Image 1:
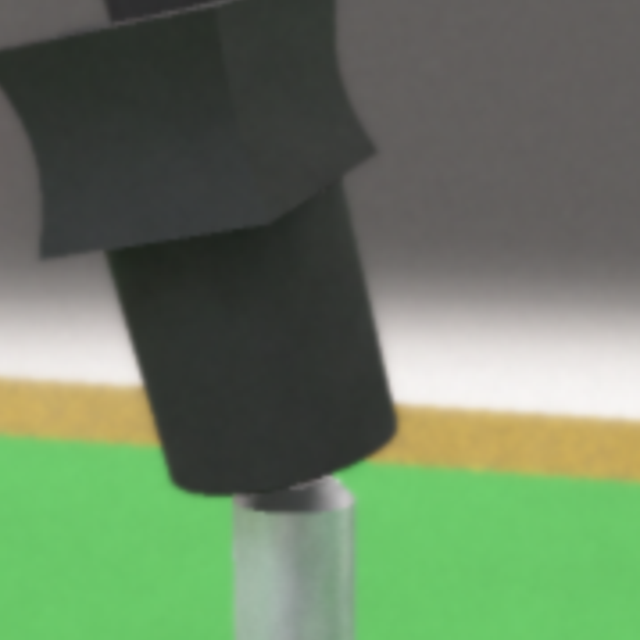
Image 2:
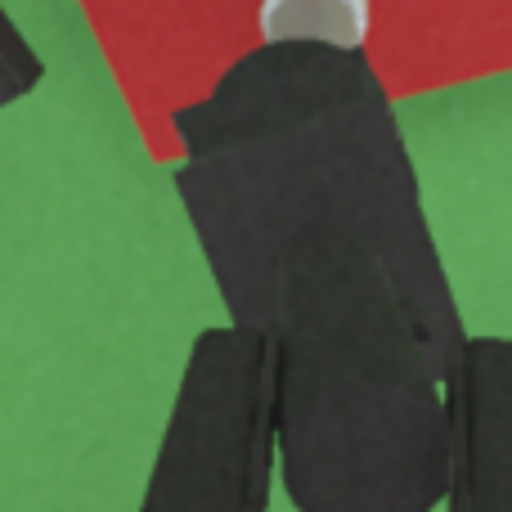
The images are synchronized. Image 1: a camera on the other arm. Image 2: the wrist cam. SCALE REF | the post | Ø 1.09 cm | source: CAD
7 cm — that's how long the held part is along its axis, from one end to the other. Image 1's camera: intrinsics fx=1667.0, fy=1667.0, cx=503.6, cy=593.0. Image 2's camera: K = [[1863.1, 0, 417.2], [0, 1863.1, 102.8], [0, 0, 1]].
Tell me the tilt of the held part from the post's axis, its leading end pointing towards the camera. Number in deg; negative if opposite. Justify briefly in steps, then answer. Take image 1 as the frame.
If it were straight, the held part would be seen about 78° from end-on
It's seen about 74° from end-on
Its rear end leans 78 - 74 = 4° towards the camera, so its leading end points away from the camera
So: -4

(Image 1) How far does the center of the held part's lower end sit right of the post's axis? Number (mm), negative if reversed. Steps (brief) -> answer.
Leading end at (285, 453), post at (293, 478)
Gap along the axis ≈ 2.6 mm
Pushed straight on, it lands at (286, 482)
Its miss has a component of 7.6 px left
Scale that way ≈ 11.38 px/mm
Offset = 7.6 / 11.38 = 0.7 mm
So: -0.7

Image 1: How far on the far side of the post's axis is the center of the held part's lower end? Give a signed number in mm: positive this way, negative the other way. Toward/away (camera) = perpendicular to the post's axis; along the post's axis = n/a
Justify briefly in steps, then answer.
Image 1: leading end at (285, 453), post at (293, 478)
Image 2: leading end at (298, 127), post at (303, 126)
Let g be the gap along the axis, d the offset away from image 1's camera, and s the offset to the right in image 1
s ≈ -0.7 mm
In image 1 it looks 2.2 mm out along the axis: 0.97 g + 0.22 d = 2.2
In image 2 it looks -0.6 mm across the axis (right is positive): 0.7 d - 0.71 s = -0.6
Solving: g = 2.6 mm, d = -1.6 mm
So: -1.6

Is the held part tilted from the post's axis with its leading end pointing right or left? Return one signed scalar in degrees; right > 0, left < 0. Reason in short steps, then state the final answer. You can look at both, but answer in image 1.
Leading end at (285, 453)
30 mm back along its center line: (195, 106)
If it were straight, that would be at (281, 96)
The difference has a component of 85.8 px left
At about 12.4 px/mm, that's 85.8 / 12.4 = 6.9 mm
Its rear end leans asin(6.9 / 30) = 13° that way, so its leading end points right
So: 13
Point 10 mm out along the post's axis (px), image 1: (292, 366)
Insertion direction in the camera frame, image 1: [-0.03, 0.96, 0.29]
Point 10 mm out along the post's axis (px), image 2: (298, 177)
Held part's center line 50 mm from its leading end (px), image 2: (343, 337)
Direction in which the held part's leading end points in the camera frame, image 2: [-0.13, -0.34, 0.93]
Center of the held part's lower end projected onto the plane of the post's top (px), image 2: (299, 114)
